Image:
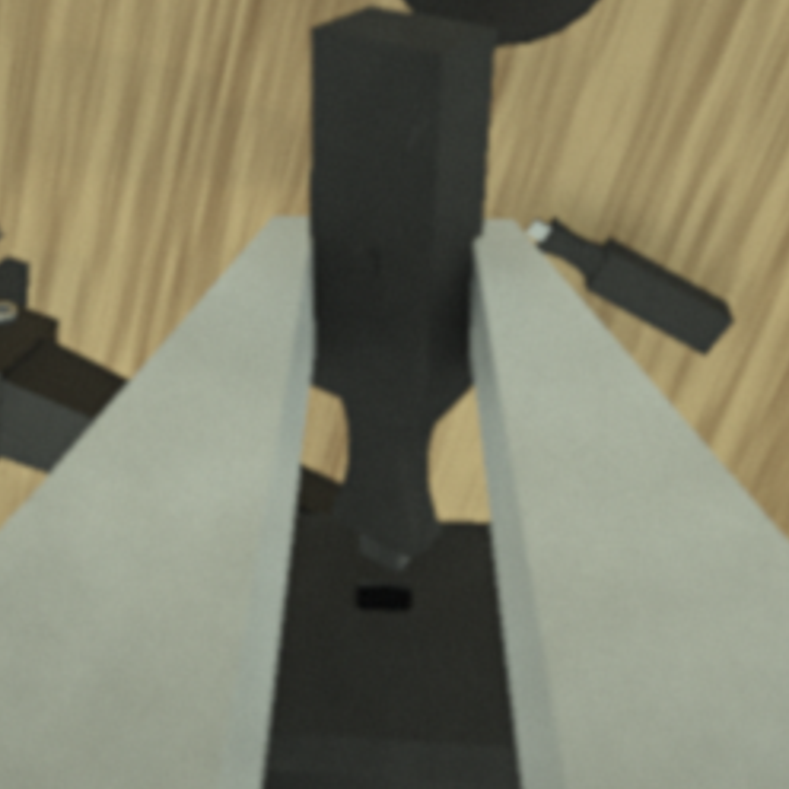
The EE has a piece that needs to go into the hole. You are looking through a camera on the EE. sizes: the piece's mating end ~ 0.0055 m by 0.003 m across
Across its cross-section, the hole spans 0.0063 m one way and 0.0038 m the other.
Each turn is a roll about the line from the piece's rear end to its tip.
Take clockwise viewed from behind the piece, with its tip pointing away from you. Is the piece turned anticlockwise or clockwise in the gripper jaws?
Clockwise
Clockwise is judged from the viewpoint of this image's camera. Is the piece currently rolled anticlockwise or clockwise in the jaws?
Clockwise
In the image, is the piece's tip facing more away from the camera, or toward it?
Away
